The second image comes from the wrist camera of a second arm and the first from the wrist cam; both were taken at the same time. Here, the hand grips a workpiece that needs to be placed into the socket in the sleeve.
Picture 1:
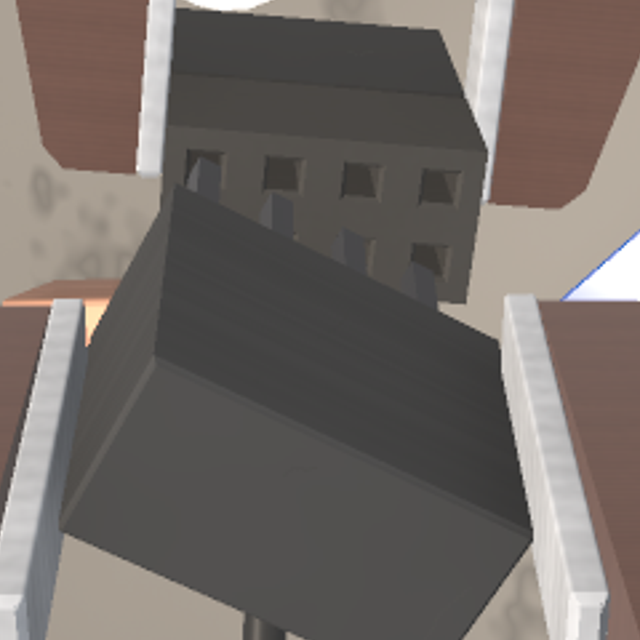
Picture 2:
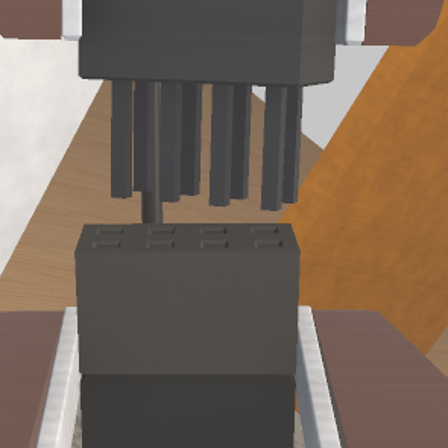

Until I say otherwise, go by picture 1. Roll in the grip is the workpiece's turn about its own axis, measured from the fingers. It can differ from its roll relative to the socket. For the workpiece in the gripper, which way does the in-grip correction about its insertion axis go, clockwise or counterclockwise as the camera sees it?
counterclockwise
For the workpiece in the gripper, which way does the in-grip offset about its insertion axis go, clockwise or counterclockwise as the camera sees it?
clockwise
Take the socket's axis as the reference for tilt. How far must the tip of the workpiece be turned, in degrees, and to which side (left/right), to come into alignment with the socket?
2.3 degrees, left
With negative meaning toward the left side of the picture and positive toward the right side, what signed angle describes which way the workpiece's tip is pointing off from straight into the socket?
+2.3°
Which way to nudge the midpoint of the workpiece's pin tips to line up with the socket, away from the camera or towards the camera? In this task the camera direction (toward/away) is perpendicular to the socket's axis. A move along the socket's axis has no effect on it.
Towards
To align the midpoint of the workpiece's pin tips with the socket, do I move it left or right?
Right
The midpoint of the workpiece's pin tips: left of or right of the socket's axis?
Left
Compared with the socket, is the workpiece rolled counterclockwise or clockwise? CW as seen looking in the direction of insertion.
Clockwise
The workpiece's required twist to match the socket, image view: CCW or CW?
CCW
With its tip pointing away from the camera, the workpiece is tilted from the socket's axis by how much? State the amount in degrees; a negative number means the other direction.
-4.0
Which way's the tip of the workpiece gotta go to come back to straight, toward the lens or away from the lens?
Away
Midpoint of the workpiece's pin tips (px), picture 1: (293, 256)
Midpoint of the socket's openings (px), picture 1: (319, 216)
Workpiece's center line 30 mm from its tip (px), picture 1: (295, 507)
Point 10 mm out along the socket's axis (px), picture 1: (327, 272)
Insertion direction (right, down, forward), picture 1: [0.00, -0.42, 0.91]
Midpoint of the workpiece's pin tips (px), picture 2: (204, 199)
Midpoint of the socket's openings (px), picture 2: (187, 236)
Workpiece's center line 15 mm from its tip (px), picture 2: (208, 38)
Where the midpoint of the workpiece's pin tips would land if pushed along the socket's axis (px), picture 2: (204, 232)
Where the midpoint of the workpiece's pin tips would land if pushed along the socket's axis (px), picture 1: (291, 238)
